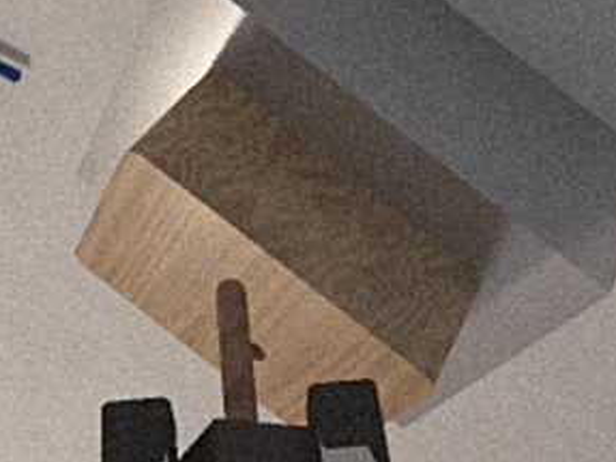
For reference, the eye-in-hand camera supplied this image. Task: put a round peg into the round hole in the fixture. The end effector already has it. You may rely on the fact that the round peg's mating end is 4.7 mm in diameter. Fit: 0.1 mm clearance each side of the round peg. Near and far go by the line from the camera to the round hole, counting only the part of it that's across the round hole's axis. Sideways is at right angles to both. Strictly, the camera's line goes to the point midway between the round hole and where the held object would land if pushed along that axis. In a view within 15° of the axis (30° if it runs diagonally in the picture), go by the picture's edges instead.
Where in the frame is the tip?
(229, 281)
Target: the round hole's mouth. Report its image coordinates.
(253, 351)
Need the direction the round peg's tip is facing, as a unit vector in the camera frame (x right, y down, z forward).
[-0.08, -0.81, 0.58]
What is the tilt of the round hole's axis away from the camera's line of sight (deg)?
56°
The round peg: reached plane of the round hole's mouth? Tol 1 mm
No
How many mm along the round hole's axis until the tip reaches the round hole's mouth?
14.1 mm
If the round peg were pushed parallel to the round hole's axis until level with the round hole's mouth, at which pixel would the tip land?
(271, 225)
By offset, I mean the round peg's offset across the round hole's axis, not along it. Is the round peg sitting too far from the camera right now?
No
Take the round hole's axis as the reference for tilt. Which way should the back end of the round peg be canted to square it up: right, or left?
It should be canted left.
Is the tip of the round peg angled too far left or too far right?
Too far left
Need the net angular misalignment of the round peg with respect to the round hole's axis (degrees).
35°
